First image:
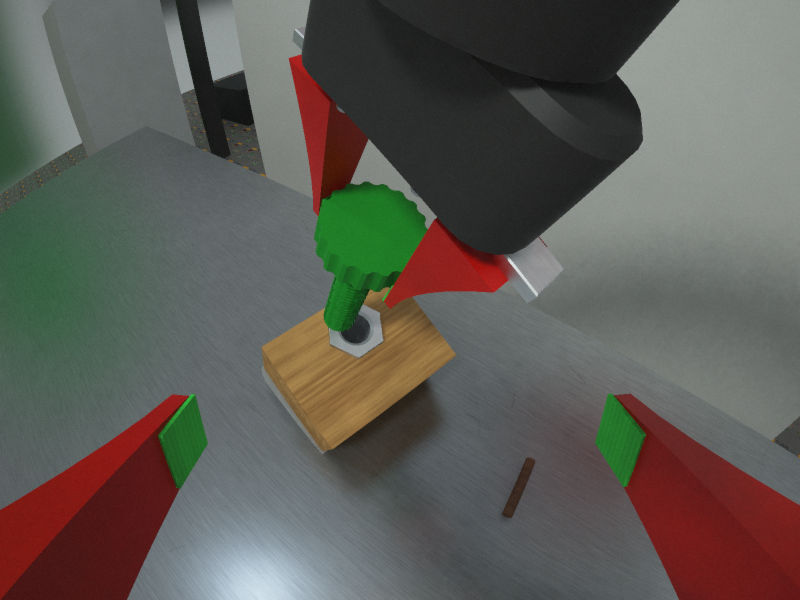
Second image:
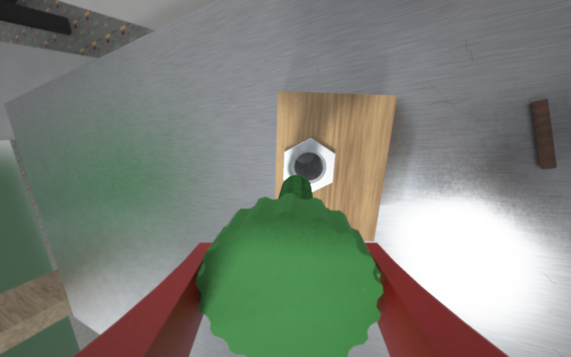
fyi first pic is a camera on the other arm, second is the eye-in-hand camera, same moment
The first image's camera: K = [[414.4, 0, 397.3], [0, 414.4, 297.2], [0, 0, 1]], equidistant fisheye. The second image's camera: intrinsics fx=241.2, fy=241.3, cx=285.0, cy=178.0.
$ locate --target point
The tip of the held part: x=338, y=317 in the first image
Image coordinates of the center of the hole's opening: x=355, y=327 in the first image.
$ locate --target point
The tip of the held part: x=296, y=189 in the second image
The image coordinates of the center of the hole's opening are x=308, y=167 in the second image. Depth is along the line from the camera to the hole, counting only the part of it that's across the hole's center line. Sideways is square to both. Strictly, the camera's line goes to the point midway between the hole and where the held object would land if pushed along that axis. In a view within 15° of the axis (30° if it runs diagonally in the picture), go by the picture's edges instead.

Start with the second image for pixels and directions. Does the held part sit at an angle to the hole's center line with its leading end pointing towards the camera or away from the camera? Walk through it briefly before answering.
If it were straight, the held part would be seen about 19° from end-on
It's seen about 17° from end-on
Its back end leans 19 - 17 = 2° towards the camera, so its leading end points away from the camera
=> away

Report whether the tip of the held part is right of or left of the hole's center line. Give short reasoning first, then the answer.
Leading end at x=296, y=189, hole at x=308, y=167
Gap along the axis ≈ 16.3 mm
Pushed straight in, it lands at x=296, y=181
Its miss has a component of 15.0 px left
Scale that way ≈ 1.41 px/mm
Offset = 15.0 / 1.41 = 10.6 mm
=> left

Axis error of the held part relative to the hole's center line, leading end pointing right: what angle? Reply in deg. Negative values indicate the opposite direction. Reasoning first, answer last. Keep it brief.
Leading end at x=296, y=189
50 mm back along its center line: x=293, y=220
If it were straight, that would be at x=298, y=224
The difference has a component of 4.0 px left
At about 2.2 px/mm, that's 4.0 / 2.2 = 1.8 mm
Its back end leans asin(1.8 / 50) = 2° that way, so its leading end points right
=> +2

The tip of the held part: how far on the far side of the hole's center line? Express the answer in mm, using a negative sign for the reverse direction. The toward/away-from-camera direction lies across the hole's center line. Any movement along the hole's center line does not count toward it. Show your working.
The second image: leading end at x=296, y=189, hole at x=308, y=167
The first image: leading end at x=338, y=317, hole at x=355, y=327
Let g be the gap along the axis, d the offset away from the second image's camera, and s the offset to the right in the second image
s ≈ -10.6 mm
In the second image it looks 11.3 mm out along the axis: 0.25 g + 0.96 d + 0.12 s = 11.3
In the first image it looks 0.0 mm out along the axis: 0.36 g - 0.91 d - 0.21 s = 0.0
Solving: g = 16.2 mm, d = 8.9 mm
=> +8.9
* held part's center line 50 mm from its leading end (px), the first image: x=353, y=279
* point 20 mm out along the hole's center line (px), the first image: x=361, y=317
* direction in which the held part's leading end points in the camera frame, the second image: [0.07, -0.24, 0.97]
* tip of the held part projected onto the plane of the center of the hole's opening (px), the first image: x=335, y=325
